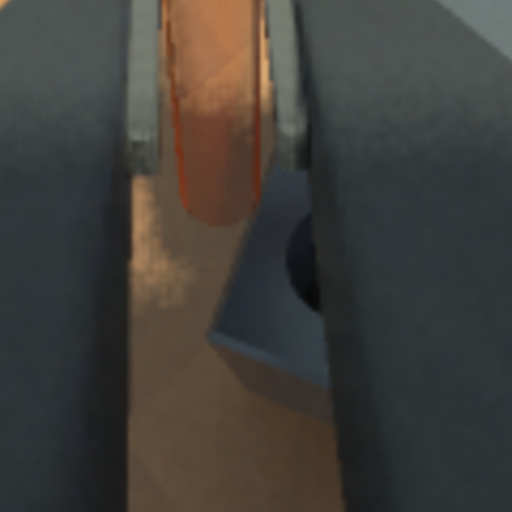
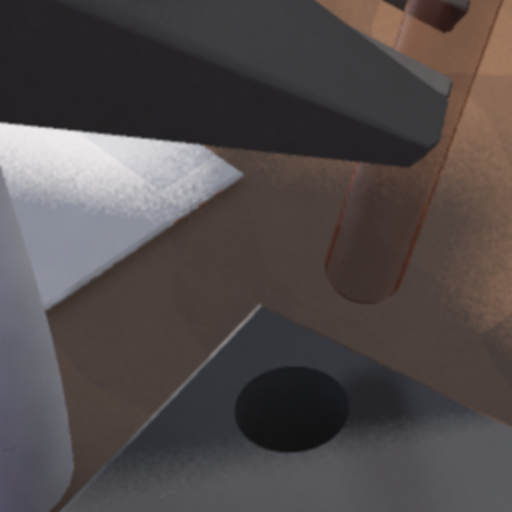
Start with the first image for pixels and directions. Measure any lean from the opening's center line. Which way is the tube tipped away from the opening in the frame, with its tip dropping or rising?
dropping
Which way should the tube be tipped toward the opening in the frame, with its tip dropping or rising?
rising
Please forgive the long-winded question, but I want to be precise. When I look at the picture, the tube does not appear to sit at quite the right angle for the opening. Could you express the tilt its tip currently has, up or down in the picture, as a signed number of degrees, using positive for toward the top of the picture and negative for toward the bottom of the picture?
-15°
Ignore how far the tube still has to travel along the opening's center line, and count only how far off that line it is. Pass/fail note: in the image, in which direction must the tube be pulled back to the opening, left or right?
Right
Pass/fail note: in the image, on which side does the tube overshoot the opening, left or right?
Left
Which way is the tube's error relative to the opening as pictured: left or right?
Left
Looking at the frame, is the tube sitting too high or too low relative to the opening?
Too high
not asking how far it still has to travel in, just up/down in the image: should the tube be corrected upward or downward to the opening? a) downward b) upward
a
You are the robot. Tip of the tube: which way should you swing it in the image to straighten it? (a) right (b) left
a
